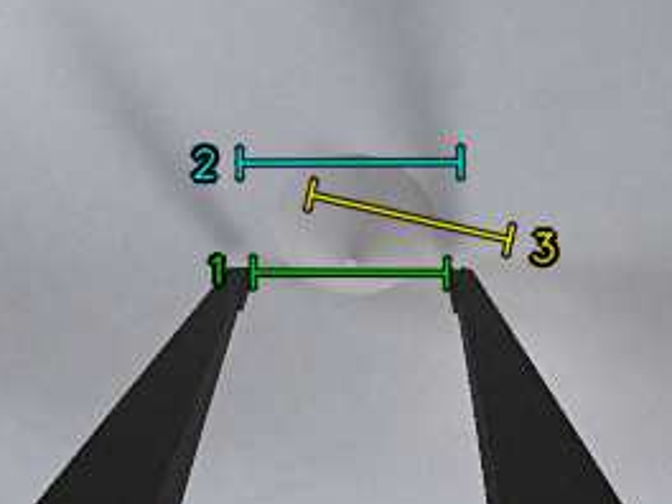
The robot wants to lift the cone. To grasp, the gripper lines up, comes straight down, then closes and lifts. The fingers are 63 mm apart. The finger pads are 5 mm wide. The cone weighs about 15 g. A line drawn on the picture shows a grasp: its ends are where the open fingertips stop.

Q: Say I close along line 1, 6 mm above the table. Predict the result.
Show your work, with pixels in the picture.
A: Open fingertips: (253, 272) and (447, 273)
Way in: clear.
The fingers overlap it by 8 mm from their tips.
They meet a corner or a slope.
That's too steep for friction to hold.
Answer: It slips out of the fingers as they lift.
